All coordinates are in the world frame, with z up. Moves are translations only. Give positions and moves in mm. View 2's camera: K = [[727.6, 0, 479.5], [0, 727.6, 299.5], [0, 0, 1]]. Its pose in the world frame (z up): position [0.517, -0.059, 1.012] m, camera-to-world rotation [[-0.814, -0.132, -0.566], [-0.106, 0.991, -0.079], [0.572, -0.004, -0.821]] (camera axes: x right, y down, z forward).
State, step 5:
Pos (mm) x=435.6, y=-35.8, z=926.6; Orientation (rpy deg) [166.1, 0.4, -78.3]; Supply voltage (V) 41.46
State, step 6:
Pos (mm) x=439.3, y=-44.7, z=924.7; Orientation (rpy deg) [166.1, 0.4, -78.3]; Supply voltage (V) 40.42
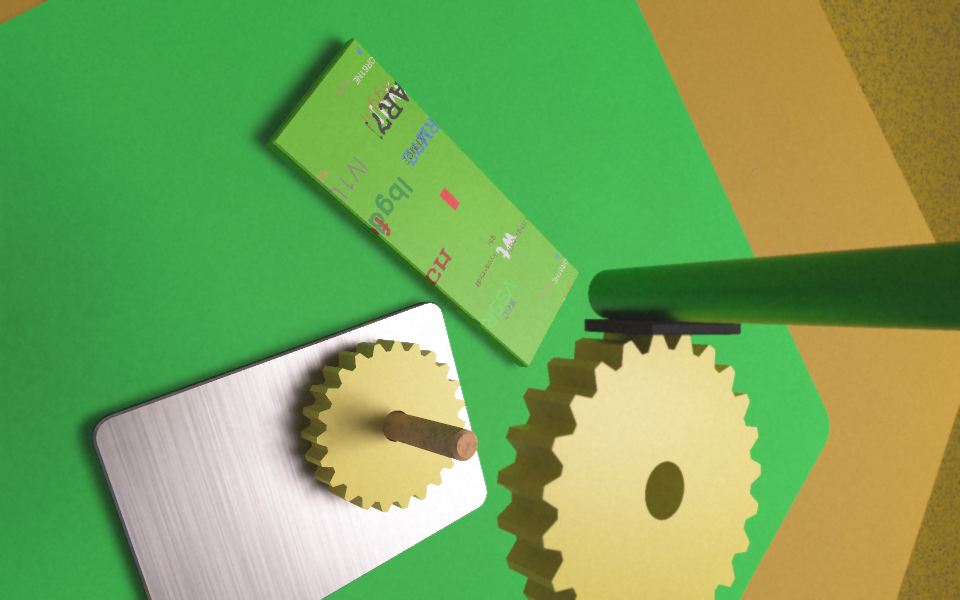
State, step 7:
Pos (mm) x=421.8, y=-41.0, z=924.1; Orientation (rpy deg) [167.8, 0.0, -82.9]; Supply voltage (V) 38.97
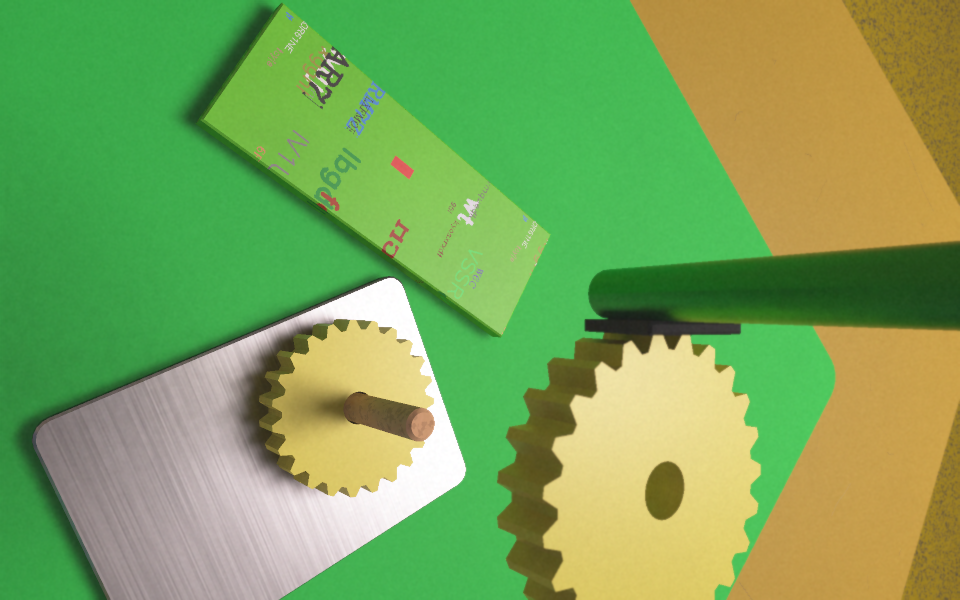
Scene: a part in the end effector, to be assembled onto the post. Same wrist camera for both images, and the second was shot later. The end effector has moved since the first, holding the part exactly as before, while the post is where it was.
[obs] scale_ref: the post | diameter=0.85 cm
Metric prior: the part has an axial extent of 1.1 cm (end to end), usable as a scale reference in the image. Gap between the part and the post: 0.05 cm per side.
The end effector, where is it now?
x=421.8, y=-41.0, z=924.1
